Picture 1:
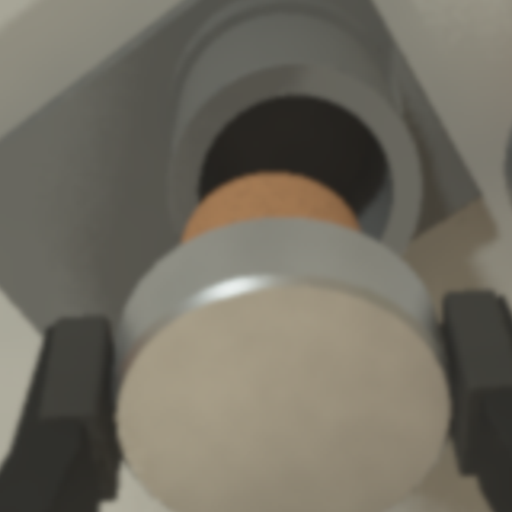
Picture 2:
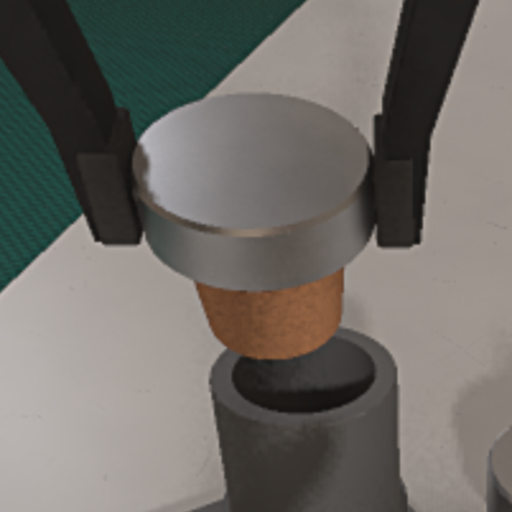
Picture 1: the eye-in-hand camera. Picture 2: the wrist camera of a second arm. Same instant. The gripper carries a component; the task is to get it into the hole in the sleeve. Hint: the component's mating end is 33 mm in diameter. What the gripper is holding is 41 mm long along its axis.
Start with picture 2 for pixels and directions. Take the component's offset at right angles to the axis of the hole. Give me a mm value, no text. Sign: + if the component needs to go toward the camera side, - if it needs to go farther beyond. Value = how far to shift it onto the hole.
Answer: -2.9
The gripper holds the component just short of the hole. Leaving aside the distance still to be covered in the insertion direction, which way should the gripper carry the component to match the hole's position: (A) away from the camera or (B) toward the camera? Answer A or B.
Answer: A
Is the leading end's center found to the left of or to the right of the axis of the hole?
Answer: Left
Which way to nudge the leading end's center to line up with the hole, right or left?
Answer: Right
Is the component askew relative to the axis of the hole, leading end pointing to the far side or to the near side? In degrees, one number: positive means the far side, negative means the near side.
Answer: 11.2
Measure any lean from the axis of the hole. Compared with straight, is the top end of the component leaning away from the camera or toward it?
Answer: Toward
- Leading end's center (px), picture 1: [272, 258]
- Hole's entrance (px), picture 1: [296, 197]
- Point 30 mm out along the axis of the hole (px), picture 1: [306, 262]
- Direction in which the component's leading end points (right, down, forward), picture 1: [-0.07, -0.73, 0.69]
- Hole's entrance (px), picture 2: [304, 371]
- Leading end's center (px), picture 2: [276, 313]
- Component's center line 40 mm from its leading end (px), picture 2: [253, 159]
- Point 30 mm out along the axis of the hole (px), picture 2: [294, 258]
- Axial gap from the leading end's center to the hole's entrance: 18.2 mm
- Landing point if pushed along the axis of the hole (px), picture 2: [283, 380]
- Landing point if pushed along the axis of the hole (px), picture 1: [269, 219]
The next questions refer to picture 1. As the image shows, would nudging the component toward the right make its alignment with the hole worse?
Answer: No
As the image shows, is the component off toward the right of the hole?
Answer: No
